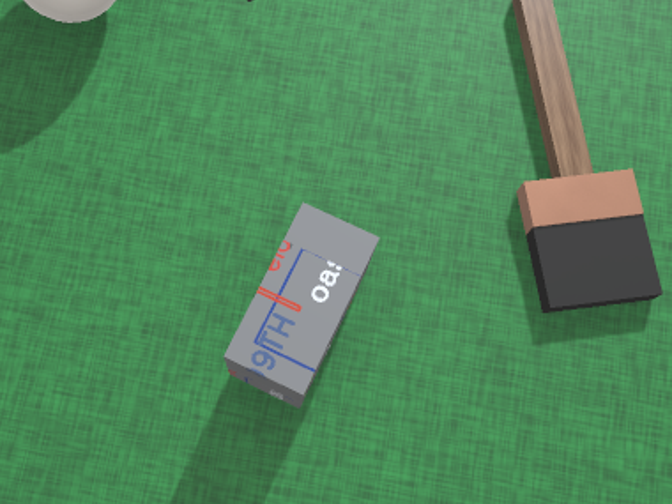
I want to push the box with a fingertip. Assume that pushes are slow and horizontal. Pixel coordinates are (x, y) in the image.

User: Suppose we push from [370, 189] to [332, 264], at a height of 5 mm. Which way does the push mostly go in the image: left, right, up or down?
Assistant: down

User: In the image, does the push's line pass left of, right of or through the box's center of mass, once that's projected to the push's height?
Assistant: Through it

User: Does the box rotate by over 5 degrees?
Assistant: No.
